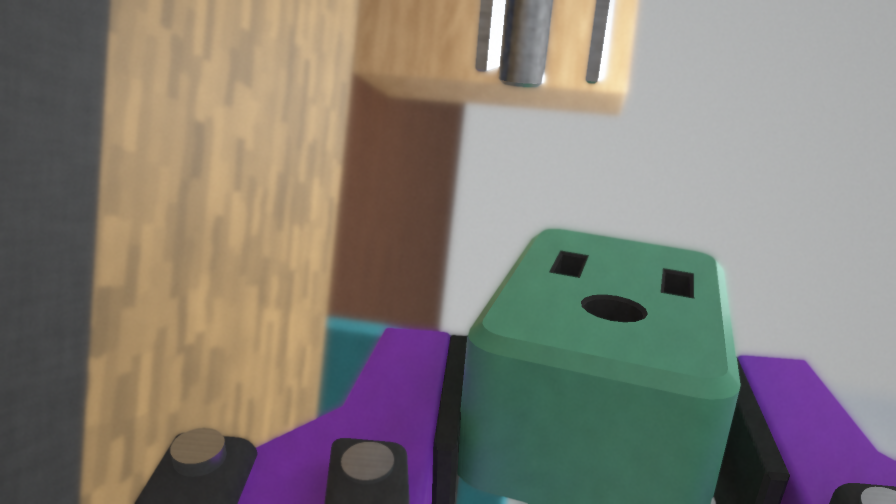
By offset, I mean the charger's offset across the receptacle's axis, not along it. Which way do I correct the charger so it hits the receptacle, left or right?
right

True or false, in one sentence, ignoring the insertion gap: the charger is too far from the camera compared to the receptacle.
True, it is too far from the camera.
